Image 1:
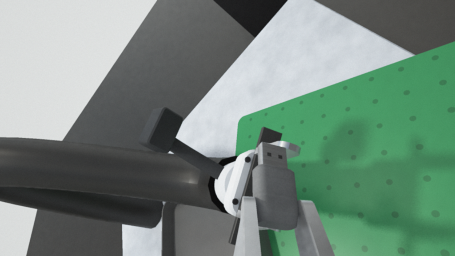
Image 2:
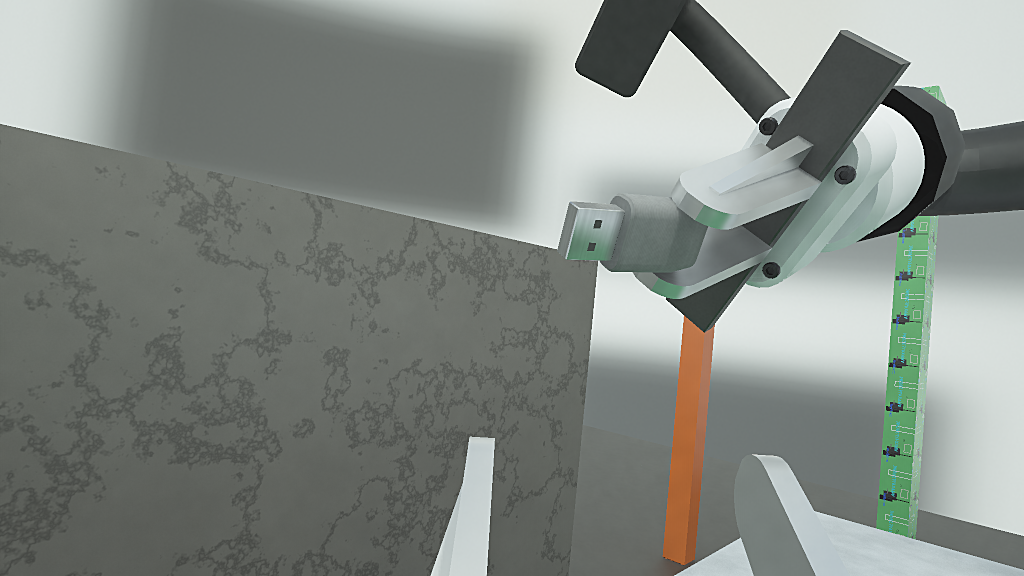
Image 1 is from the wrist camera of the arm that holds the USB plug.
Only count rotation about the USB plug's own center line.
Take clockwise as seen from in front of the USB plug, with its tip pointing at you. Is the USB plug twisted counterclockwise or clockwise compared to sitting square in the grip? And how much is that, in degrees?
Counterclockwise, 17 degrees
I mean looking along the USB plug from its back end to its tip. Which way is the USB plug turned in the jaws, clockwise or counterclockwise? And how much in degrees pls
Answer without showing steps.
Clockwise, 17 degrees
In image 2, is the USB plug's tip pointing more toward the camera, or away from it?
Toward
